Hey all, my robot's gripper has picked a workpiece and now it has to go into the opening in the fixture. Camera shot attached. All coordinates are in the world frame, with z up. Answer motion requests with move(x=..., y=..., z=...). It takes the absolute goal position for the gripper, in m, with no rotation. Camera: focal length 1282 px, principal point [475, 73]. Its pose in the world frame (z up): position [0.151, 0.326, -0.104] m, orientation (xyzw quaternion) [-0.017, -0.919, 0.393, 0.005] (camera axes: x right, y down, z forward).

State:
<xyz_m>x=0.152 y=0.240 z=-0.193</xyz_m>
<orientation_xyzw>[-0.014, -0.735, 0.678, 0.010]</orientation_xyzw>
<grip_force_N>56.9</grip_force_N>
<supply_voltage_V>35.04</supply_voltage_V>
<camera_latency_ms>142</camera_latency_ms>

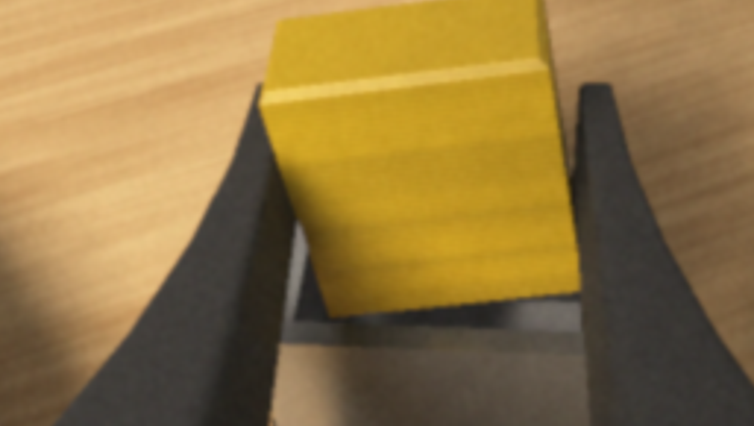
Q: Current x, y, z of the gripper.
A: x=0.152 y=0.240 z=-0.193
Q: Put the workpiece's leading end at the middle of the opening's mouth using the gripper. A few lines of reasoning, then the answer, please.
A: Now at x=0.152 y=0.240 z=-0.193
Move by x=0.001 y=-0.002 z=-0.003
x: 0.152 + 0.001 = 0.153
y: 0.240 - 0.002 = 0.238
z: -0.193 - 0.003 = -0.196
Answer: move(x=0.153, y=0.238, z=-0.196)
